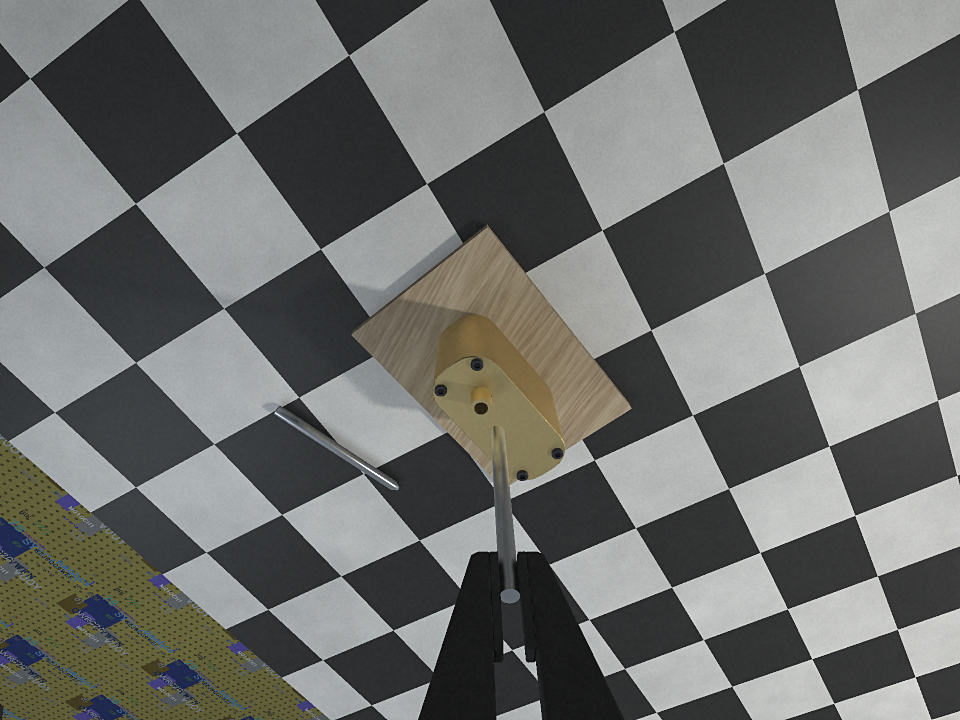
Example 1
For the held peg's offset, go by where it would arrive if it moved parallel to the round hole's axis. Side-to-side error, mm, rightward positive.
5.3 mm
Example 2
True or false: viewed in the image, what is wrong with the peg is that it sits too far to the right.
True
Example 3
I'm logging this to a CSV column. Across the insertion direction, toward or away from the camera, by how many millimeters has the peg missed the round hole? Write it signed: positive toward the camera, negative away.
-1.9
